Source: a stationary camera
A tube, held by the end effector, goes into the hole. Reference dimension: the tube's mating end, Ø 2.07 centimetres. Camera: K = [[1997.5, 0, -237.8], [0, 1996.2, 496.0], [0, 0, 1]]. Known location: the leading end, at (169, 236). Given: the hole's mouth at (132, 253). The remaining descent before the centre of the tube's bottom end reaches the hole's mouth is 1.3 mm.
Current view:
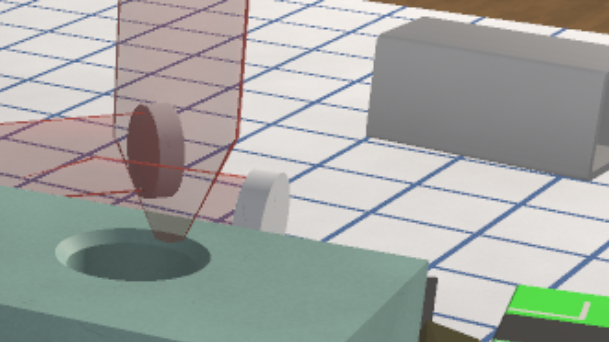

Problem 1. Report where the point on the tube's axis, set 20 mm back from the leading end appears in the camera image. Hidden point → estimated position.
(176, 125)
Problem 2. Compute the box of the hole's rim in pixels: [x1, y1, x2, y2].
[66, 232, 198, 276]
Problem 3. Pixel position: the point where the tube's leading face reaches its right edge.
(185, 236)
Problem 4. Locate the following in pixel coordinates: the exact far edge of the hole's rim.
(134, 232)
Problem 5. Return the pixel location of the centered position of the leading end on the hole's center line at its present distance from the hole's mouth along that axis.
(132, 246)
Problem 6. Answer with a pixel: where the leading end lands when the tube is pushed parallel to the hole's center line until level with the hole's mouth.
(169, 243)
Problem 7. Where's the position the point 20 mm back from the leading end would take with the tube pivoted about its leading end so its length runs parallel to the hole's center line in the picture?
(178, 122)
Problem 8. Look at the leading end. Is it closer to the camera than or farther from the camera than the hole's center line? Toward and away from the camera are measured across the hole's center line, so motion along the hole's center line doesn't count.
farther
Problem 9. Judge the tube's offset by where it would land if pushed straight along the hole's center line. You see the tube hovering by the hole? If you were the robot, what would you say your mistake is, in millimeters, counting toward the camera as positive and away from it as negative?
-5.9 mm
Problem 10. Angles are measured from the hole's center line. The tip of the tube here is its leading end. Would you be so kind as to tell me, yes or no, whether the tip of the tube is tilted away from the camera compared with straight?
Yes
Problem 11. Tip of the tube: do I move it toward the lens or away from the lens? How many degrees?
Toward the lens, 4°
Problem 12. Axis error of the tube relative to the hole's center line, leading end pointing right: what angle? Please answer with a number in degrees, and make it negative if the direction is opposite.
1
